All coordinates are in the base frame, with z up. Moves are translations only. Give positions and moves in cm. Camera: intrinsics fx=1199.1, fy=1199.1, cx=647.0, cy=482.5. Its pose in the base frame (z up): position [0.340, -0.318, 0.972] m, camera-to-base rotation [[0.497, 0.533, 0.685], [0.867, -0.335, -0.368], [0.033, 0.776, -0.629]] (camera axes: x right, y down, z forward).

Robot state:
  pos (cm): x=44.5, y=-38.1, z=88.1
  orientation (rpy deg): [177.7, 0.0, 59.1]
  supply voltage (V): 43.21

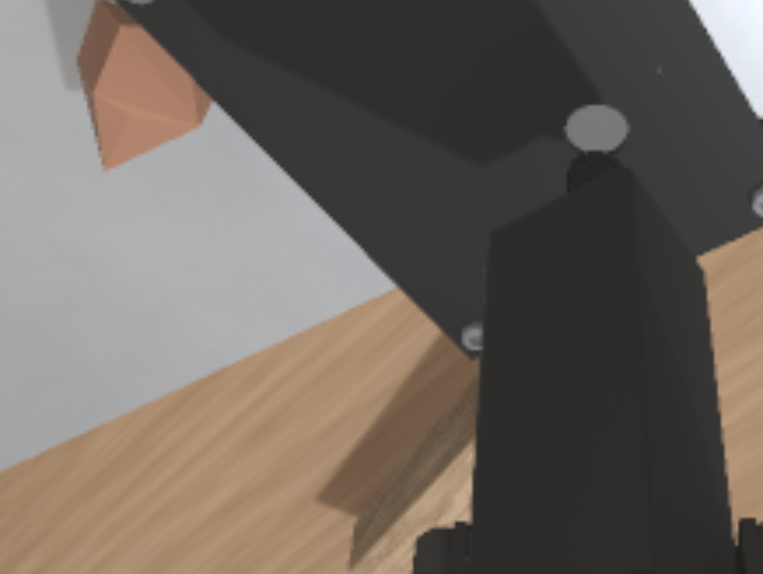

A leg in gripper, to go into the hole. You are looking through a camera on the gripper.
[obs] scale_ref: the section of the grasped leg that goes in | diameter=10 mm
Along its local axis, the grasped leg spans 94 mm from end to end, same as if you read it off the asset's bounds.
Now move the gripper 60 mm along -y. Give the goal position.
x=44.5, y=-44.1, z=88.1

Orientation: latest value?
[177.7, 0.0, 59.1]
